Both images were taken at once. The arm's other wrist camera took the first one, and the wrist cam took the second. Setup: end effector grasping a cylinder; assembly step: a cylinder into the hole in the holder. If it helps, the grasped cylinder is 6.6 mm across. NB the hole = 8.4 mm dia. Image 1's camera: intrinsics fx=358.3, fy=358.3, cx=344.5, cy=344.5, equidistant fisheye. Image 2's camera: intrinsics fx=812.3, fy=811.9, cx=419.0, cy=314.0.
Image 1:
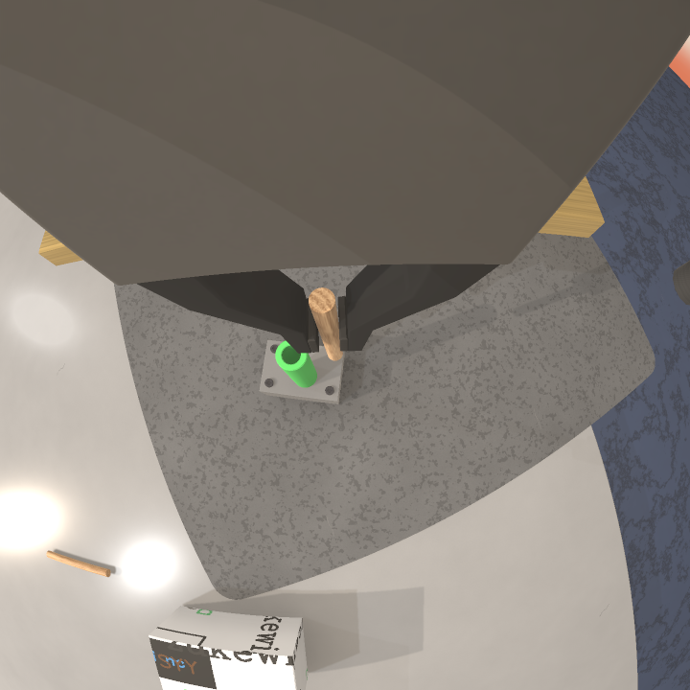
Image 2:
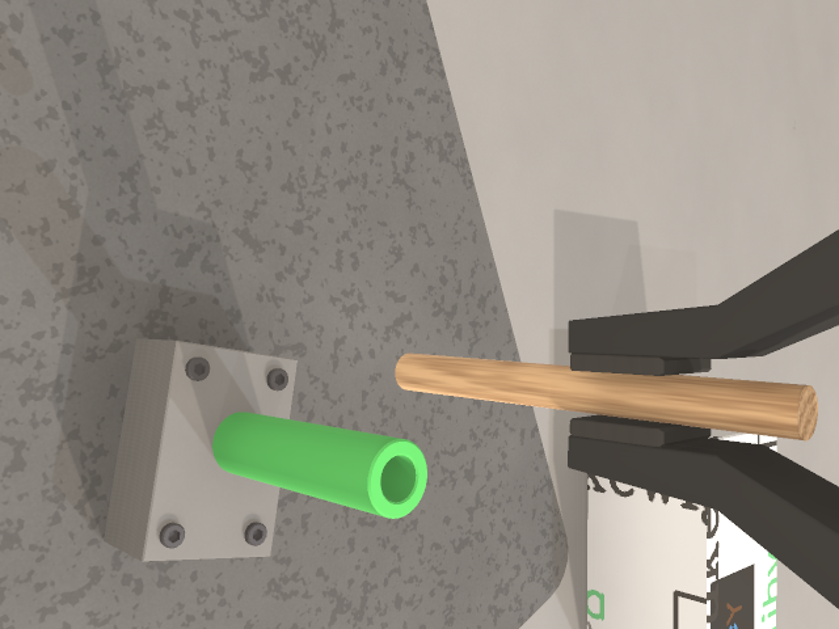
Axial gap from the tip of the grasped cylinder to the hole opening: 1.6 mm

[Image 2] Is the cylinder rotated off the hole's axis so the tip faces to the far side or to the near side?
Near side
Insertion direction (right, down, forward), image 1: [0.00, 0.25, 0.97]
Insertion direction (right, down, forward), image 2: [-0.68, 0.00, 0.74]
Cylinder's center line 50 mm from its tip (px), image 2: (666, 398)
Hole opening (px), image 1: (291, 354)
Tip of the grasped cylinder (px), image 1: (335, 353)
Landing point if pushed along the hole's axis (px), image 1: (335, 354)
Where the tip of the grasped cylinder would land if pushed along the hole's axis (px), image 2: (402, 371)
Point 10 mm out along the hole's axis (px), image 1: (287, 349)
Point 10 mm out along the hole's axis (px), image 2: (438, 487)
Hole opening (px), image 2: (399, 478)

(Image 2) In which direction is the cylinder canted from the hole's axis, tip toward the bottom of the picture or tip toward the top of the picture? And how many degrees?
Up, 1 degree
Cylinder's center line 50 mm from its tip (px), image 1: (327, 320)
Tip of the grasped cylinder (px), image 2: (408, 371)

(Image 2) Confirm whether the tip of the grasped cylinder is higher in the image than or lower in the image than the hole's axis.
Higher

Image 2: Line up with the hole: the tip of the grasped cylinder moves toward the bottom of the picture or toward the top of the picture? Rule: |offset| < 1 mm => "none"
Down
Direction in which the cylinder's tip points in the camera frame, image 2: [-0.70, -0.02, 0.71]

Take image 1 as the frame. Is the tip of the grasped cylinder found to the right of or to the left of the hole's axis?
Right

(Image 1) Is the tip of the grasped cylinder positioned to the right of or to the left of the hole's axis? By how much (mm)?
Right, 19.3 mm
